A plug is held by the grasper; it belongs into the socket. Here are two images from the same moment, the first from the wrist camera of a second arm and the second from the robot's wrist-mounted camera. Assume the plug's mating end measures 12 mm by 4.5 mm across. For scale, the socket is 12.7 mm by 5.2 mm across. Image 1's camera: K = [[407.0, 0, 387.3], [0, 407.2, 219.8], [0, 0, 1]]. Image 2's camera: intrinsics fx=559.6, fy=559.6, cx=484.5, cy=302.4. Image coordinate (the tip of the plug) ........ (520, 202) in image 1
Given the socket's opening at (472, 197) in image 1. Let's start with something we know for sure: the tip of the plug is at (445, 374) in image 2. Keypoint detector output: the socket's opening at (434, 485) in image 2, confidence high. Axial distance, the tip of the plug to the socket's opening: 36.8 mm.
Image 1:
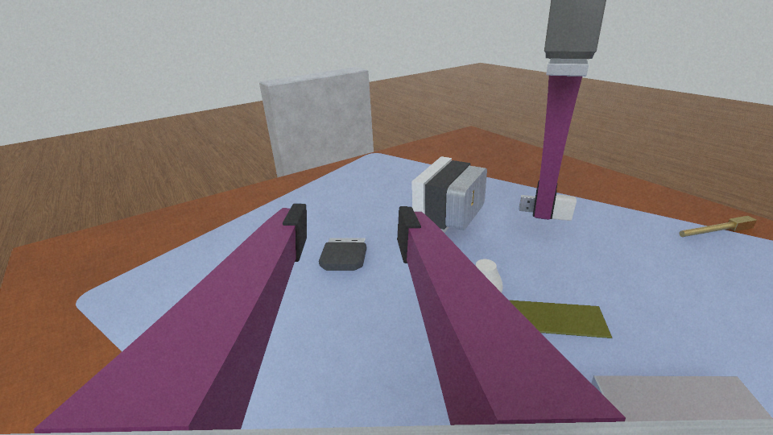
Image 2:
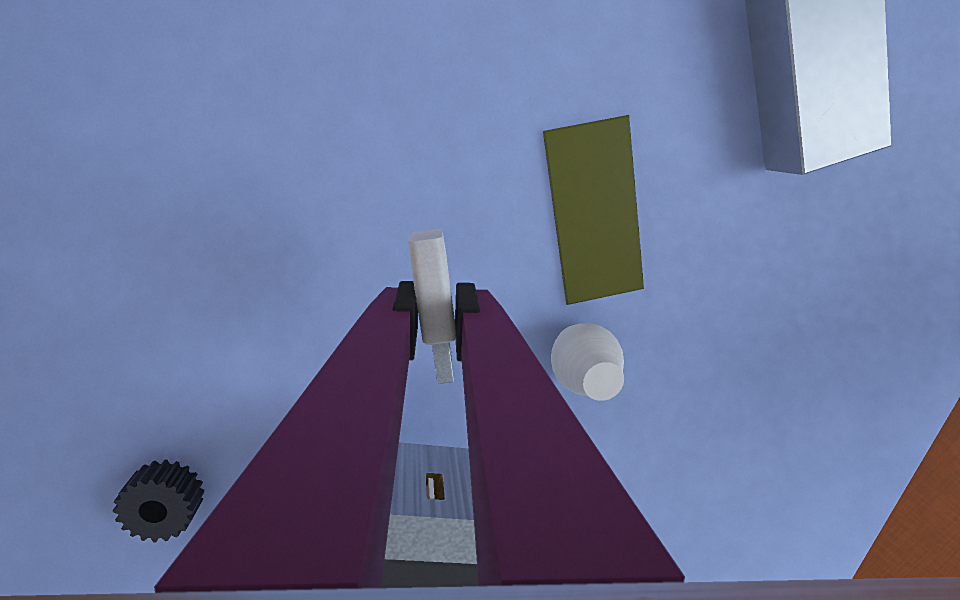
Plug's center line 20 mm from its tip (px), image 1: (547, 205)
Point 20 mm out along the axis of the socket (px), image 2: (445, 426)
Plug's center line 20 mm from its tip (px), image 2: (435, 304)
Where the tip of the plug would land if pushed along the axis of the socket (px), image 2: (425, 489)
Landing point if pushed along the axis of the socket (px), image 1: (474, 194)
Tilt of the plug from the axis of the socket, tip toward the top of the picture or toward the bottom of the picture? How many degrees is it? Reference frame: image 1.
Down, 4 deg
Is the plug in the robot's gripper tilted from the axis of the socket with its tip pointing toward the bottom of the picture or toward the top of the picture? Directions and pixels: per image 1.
Down
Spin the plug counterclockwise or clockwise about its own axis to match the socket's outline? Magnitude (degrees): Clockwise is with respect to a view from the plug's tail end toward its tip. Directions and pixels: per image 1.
Counterclockwise, 3 deg
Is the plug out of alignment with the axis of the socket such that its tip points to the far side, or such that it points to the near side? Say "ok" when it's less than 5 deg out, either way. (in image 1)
Near side
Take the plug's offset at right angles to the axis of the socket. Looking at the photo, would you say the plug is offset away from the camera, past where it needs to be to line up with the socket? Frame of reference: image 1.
Yes
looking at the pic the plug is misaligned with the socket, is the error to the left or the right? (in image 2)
to the left
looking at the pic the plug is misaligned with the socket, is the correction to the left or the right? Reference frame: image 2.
to the right
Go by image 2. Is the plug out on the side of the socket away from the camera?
No
